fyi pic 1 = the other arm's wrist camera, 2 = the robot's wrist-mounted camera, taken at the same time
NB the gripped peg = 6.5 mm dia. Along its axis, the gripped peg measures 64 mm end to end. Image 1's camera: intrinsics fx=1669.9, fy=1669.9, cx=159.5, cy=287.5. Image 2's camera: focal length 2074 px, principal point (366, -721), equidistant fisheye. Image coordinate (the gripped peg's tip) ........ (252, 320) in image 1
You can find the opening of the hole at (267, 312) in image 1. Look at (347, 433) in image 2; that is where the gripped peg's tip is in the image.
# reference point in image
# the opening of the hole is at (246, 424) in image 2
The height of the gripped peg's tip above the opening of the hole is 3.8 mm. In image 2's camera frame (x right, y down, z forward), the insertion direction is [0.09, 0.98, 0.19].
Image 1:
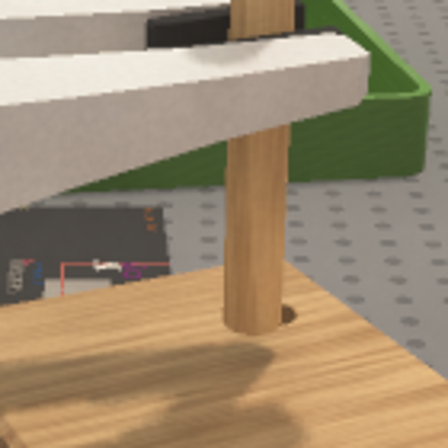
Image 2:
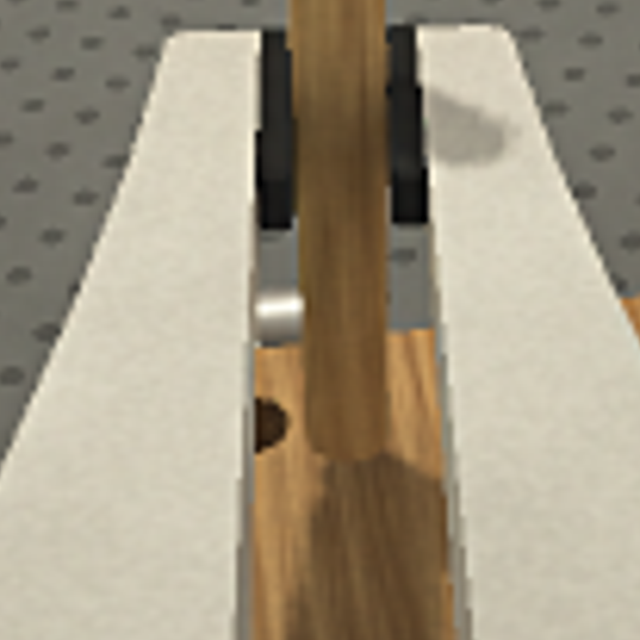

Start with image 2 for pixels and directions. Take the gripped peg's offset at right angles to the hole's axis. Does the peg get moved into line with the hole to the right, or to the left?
left

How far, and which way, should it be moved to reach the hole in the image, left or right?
7.7 mm left

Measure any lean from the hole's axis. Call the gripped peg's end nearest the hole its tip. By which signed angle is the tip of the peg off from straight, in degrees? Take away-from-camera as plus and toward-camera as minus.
+3°

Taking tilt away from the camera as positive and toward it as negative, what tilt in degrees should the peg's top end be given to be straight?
+3°

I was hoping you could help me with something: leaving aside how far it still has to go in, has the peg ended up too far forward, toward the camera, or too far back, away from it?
forward

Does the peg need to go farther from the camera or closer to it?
Farther from the camera, by 6.8 mm.
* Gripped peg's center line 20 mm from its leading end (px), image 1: (257, 157)
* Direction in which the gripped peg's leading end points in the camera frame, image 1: [0.00, 0.87, 0.49]
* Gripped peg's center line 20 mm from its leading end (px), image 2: (343, 243)
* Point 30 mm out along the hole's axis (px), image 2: (199, 130)
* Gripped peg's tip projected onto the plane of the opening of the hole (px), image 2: (352, 466)
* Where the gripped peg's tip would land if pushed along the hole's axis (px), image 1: (250, 350)
